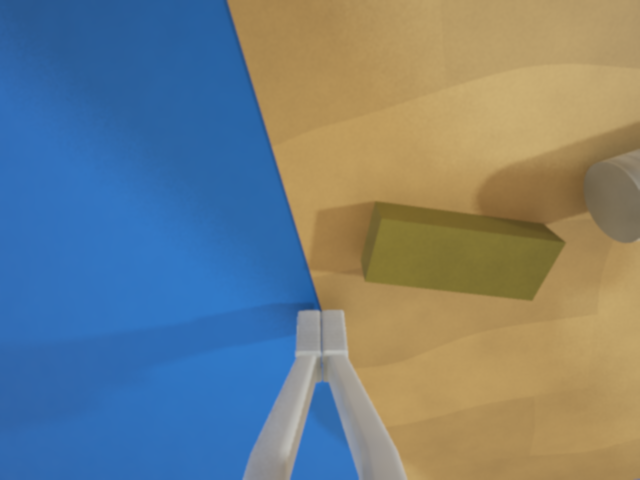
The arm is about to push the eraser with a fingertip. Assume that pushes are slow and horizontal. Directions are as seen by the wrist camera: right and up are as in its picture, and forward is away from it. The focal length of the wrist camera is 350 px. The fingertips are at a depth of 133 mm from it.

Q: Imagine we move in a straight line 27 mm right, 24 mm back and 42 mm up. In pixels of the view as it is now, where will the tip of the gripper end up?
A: (409, 207)

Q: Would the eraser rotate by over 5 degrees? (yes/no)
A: yes
